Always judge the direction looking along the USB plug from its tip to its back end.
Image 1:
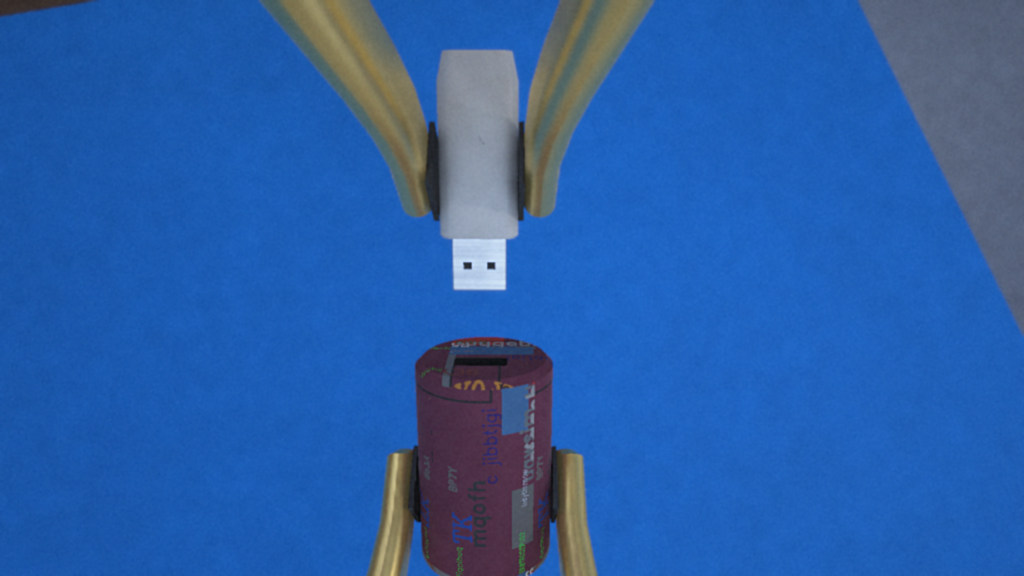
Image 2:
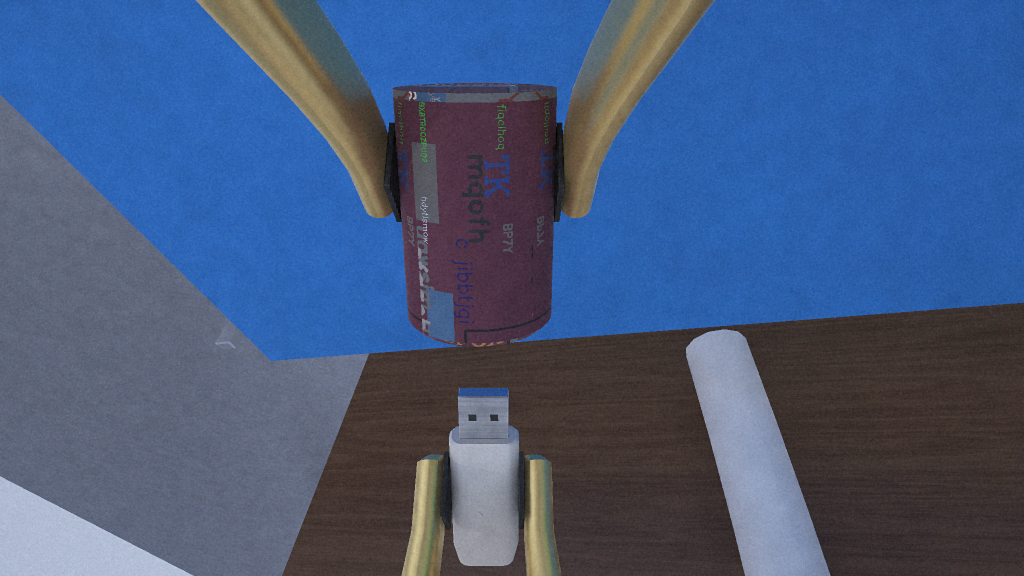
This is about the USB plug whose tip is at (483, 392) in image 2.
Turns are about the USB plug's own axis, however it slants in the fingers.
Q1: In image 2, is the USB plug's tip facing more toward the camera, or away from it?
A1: Toward
